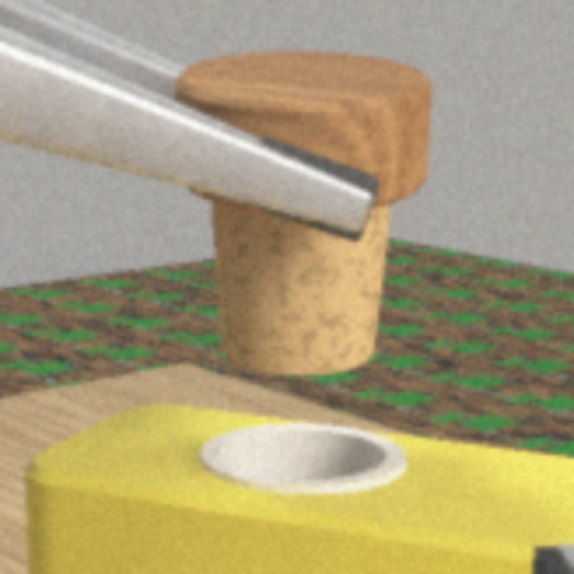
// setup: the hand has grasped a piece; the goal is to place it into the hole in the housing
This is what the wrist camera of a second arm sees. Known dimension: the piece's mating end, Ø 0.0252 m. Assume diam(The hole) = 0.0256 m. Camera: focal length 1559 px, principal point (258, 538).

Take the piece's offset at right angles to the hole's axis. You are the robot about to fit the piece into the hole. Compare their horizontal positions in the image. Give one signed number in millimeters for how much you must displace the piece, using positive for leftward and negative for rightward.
-1.2 mm

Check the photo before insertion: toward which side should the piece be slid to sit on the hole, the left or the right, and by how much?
The right, 1.2 mm

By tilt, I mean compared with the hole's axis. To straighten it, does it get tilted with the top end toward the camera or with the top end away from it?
Top away

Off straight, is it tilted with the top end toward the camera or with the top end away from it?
Top toward
